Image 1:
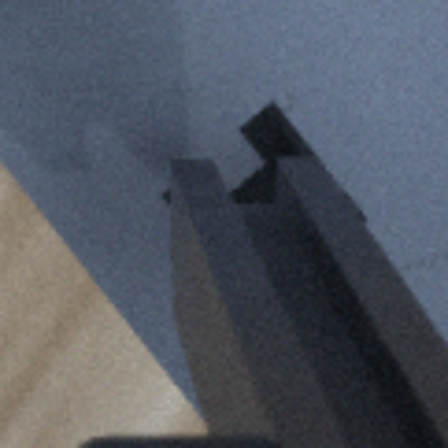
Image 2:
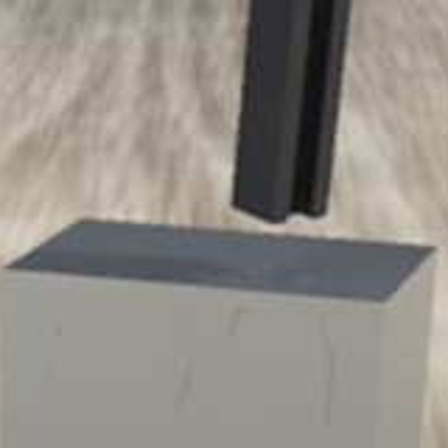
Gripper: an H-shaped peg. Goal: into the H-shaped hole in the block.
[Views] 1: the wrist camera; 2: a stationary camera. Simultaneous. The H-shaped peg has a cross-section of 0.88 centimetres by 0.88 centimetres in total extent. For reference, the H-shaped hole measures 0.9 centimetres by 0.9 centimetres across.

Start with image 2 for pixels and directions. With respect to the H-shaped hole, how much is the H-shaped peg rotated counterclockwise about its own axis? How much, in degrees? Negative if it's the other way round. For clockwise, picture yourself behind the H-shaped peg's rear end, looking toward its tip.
-38
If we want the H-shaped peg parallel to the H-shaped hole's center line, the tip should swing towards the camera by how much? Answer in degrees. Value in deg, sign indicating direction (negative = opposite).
3
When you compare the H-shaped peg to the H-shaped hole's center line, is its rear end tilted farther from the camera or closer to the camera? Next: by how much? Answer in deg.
3° closer
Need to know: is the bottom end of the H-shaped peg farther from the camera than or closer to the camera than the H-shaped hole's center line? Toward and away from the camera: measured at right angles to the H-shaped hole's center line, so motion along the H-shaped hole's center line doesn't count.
closer
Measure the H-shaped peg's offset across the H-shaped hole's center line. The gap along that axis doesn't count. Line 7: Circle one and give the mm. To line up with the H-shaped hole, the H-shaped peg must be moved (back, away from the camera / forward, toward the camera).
Back, away from the camera, 1.6 mm
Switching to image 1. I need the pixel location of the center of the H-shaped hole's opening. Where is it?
[264, 207]
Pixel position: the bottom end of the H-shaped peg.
[245, 234]
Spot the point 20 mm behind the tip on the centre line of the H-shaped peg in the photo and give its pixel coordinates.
[282, 313]
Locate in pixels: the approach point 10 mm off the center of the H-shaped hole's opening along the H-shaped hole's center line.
[281, 228]
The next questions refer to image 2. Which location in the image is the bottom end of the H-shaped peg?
[278, 214]
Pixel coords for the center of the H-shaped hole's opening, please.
[283, 273]
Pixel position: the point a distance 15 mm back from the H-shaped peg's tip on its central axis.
[290, 95]
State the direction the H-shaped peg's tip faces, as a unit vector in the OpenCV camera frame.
[-0.02, 0.88, 0.47]
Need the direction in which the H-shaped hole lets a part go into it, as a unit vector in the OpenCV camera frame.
[0.01, 0.91, 0.42]
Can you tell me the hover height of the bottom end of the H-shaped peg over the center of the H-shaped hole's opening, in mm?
7.9
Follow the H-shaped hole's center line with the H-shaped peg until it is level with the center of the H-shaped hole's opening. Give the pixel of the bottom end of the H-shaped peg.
[274, 275]
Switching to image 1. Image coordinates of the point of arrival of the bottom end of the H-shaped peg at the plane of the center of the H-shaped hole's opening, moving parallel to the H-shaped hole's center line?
[233, 216]
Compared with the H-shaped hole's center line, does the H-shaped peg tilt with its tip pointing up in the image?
yes
